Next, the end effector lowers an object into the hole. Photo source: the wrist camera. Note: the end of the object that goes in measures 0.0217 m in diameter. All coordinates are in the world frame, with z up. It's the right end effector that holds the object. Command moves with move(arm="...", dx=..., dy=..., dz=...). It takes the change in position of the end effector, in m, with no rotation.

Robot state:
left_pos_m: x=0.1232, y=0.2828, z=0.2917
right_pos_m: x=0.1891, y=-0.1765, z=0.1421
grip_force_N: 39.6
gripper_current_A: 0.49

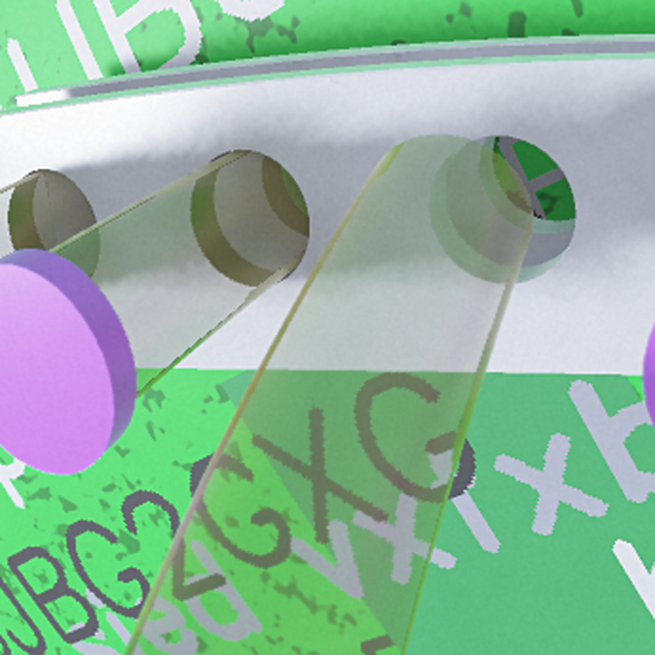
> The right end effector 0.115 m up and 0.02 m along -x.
move(arm="right", dx=-0.0200, dy=0.0000, dz=0.1150)
